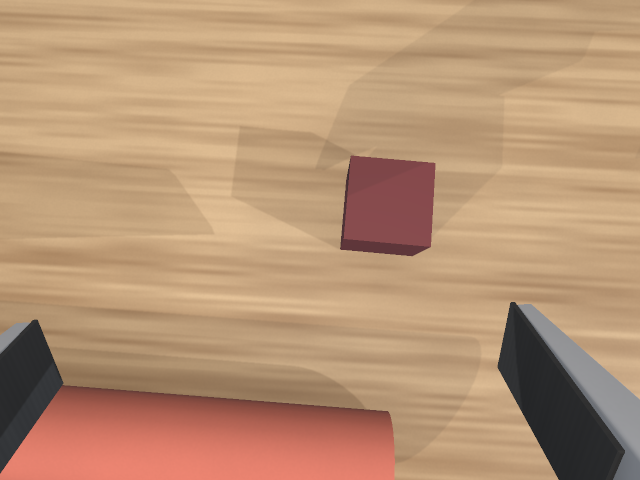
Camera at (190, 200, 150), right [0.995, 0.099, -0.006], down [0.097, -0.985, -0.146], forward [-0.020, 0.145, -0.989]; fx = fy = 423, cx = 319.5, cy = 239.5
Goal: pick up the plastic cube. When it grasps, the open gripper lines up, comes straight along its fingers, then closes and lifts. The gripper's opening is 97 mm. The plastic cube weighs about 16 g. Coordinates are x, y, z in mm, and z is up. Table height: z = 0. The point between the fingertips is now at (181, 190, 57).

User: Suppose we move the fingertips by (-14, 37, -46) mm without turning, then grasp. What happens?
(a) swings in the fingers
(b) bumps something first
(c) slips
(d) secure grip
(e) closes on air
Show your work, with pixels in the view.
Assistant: Open fingertips: (118, 219) and (408, 208)
Their height above the table: 12 mm
Way in: a finger hits the plastic cube at (430, 246).
Answer: b
